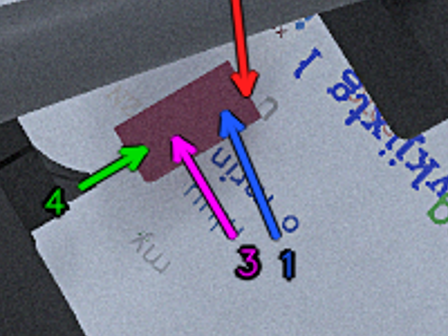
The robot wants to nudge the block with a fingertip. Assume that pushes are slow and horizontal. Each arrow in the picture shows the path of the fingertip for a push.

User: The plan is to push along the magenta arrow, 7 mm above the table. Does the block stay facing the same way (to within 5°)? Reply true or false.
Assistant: false
